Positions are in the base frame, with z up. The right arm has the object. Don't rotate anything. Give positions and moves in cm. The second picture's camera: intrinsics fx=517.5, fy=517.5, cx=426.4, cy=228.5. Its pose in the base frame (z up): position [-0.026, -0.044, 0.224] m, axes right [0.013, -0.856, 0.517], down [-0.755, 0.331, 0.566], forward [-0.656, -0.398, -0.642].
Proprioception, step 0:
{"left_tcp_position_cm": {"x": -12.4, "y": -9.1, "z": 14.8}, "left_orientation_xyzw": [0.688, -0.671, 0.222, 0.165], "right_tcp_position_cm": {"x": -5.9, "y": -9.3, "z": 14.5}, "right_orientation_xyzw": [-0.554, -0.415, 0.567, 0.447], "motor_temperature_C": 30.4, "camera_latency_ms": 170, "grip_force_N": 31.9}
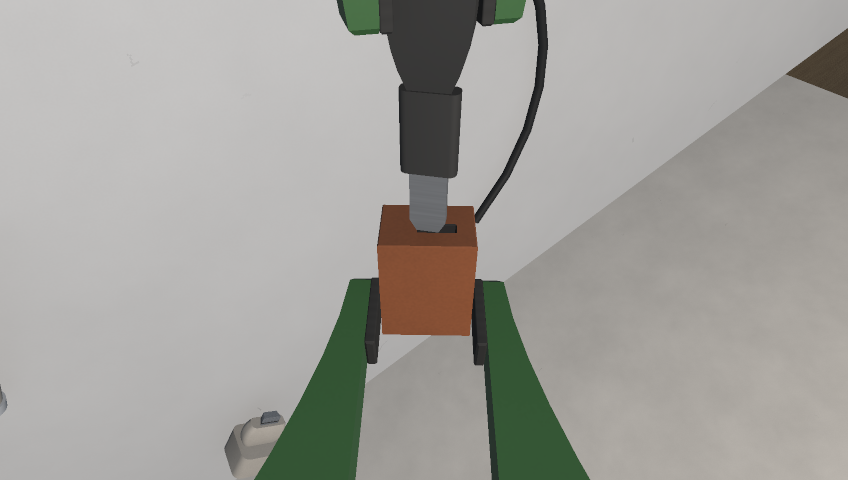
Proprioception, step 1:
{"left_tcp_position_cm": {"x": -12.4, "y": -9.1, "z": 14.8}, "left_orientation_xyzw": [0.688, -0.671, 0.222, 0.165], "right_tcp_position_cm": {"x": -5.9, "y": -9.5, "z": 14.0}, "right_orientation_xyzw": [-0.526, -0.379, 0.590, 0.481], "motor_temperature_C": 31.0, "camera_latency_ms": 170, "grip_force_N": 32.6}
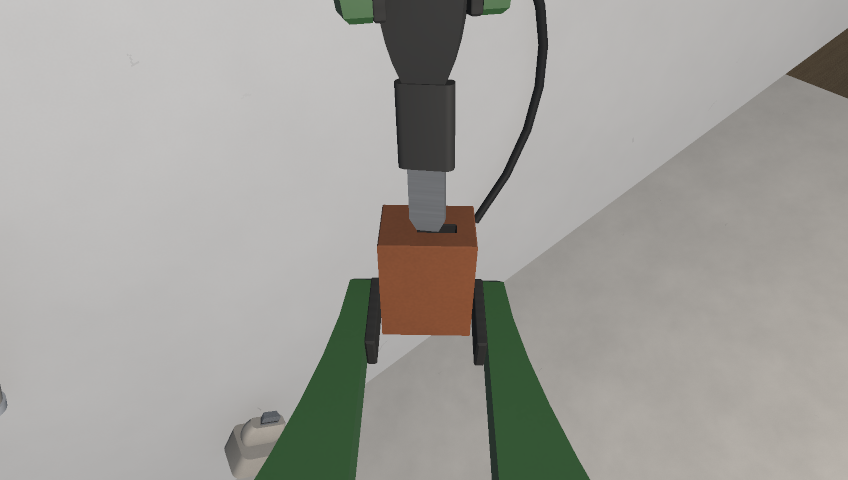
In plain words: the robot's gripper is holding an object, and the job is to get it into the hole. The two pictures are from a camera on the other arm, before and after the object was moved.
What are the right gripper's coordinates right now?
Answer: {"x": -5.9, "y": -9.5, "z": 14.0}
